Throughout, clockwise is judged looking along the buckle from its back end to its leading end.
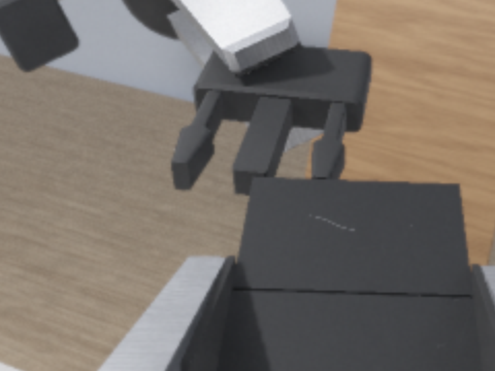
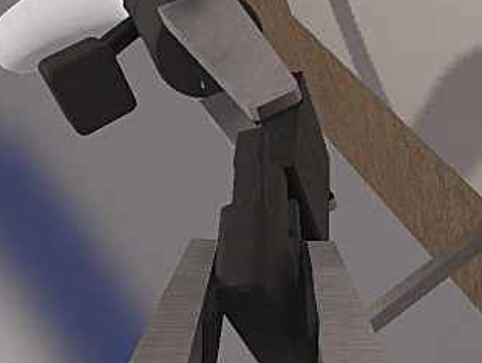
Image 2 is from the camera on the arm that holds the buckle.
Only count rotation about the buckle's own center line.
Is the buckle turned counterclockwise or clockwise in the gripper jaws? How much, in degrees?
Counterclockwise, 19 degrees
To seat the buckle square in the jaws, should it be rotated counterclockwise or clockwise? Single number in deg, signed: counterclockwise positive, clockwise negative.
-19
